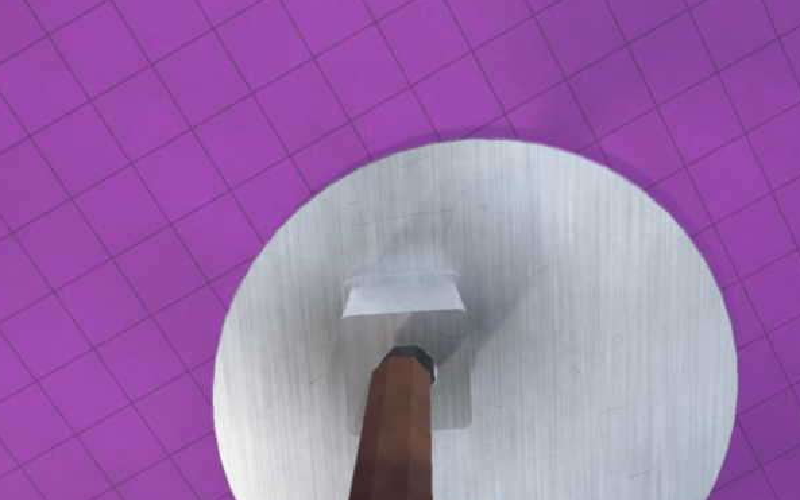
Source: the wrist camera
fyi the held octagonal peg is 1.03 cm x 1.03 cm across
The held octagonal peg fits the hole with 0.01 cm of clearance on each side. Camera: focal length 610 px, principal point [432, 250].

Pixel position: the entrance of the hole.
[407, 373]
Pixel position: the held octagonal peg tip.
[401, 381]
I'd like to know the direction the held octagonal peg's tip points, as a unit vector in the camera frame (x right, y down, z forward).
[-0.01, -0.25, 0.97]
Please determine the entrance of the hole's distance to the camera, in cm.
11.8 cm
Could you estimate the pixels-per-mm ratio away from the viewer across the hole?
5.1
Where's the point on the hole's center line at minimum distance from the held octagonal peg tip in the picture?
[407, 383]
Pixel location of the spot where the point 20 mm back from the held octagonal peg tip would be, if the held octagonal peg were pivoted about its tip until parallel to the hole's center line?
[401, 431]
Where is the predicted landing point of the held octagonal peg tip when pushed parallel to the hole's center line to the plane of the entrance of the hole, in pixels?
[401, 371]
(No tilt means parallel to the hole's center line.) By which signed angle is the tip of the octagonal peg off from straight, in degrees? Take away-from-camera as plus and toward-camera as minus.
-5°
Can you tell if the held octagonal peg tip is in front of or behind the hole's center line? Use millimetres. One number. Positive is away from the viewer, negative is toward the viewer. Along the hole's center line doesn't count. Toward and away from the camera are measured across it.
0
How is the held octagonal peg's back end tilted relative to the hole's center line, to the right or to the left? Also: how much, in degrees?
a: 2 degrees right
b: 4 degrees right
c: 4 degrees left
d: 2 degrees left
d
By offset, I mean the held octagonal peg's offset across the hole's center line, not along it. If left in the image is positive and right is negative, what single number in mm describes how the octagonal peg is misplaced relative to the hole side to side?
+1 mm
